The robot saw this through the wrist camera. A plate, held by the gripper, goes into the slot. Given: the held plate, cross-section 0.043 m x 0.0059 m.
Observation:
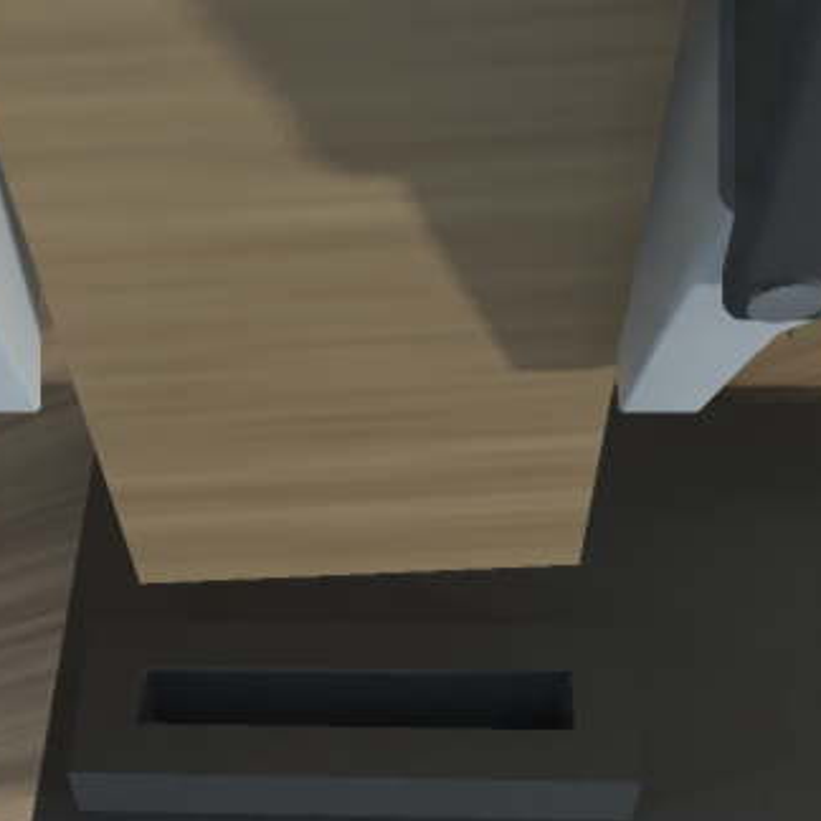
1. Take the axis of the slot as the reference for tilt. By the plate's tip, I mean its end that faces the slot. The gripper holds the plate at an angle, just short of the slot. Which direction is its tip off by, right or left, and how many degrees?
Right, 2 degrees

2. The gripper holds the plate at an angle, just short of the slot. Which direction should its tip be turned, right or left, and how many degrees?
Left, 2 degrees

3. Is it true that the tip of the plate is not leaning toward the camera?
Yes

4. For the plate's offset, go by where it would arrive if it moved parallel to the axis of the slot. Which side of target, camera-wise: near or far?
Far.

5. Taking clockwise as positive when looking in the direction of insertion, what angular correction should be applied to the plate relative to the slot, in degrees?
2°

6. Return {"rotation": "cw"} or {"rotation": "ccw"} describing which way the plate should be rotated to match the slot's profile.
{"rotation": "cw"}

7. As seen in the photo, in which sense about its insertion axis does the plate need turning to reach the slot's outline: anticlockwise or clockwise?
clockwise
